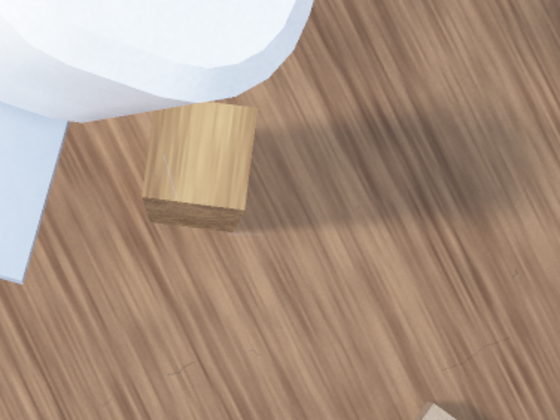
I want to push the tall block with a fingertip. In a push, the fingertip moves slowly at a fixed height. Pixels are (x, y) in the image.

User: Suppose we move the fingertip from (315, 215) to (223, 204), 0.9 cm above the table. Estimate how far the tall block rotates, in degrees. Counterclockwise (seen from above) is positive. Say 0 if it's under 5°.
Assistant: -14

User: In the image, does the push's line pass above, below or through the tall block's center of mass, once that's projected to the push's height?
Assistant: Below it

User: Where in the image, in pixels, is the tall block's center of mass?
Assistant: (198, 170)

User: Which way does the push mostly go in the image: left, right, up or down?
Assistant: left
